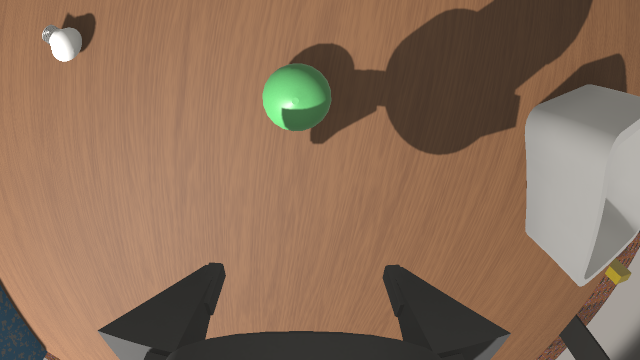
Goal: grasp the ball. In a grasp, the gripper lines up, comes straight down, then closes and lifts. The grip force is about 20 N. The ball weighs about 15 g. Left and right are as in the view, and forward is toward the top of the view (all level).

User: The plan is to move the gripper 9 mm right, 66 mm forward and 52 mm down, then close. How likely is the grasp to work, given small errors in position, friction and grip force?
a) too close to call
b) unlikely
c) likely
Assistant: a

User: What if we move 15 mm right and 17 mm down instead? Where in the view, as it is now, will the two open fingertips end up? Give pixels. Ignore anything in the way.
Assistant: [263, 248] and [404, 247]

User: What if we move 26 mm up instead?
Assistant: [209, 314] and [398, 315]
